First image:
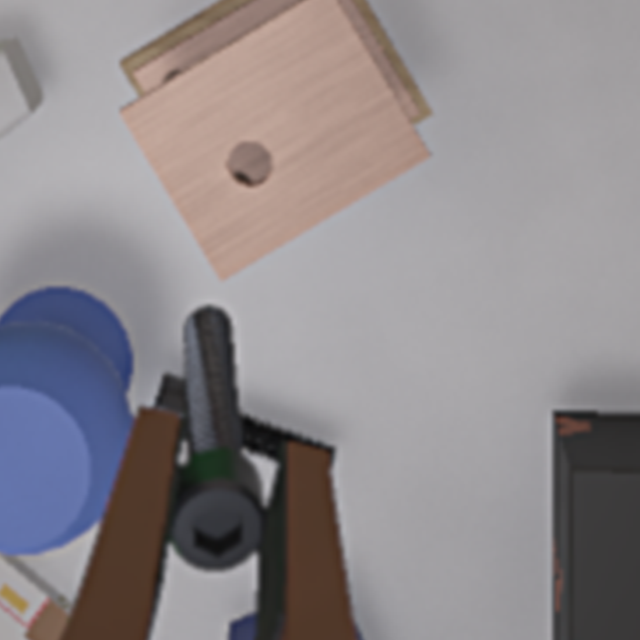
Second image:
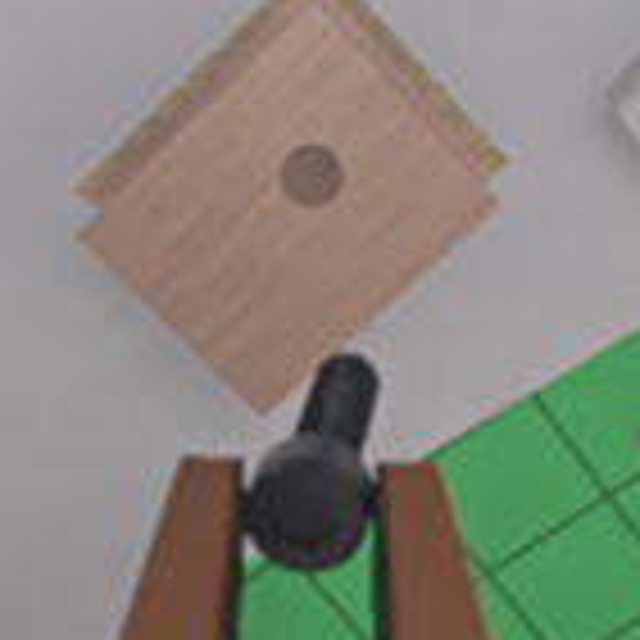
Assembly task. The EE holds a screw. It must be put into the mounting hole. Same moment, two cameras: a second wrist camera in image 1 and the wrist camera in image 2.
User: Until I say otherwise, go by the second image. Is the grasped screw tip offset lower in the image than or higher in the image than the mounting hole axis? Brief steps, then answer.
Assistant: Tip at (347, 382), mounting hole at (311, 175)
Gap along the axis ≈ 57.9 mm
Pushed straight in, it lands at (342, 206)
Its miss has a component of 31.2 px down in the image
Scale that way ≈ 8.52 px/mm
Offset = 31.2 / 8.52 = 3.7 mm
Final answer: lower

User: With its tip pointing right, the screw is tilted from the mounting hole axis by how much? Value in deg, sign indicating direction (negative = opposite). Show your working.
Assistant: Tip at (347, 382)
30 mm back along its center line: (307, 509)
If it were straight, that would be at (351, 529)
The difference has a component of 43.8 px left
At about 13.77 px/mm, that's 43.8 / 13.77 = 3.2 mm
Its tail end leans asin(3.2 / 30) = 6° that way, so its tip points right
Final answer: +6

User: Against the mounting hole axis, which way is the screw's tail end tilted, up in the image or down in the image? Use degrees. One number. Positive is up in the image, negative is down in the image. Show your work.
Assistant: Tip at (347, 382)
30 mm back along its center line: (307, 509)
If it were straight, that would be at (351, 529)
The difference has a component of 19.1 px up in the image
At about 12.48 px/mm, that's 19.1 / 12.48 = 1.5 mm
Its tail end leans asin(1.5 / 30) = 3° that way, so its tip points down in the image
Final answer: +3
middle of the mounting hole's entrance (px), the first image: (250, 163)
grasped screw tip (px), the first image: (208, 327)
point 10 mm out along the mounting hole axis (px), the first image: (247, 190)
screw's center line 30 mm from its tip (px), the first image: (217, 516)
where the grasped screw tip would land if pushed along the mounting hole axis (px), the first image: (232, 136)

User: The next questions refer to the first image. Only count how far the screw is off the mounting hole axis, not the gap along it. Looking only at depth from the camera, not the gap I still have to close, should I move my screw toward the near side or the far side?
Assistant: Toward the far side.

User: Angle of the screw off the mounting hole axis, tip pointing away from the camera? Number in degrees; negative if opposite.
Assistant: -4

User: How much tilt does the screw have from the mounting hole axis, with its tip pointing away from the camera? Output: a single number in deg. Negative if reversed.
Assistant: -4

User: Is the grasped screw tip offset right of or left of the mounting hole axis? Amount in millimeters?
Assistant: left, 3.2 mm

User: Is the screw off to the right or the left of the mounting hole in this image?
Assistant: The left
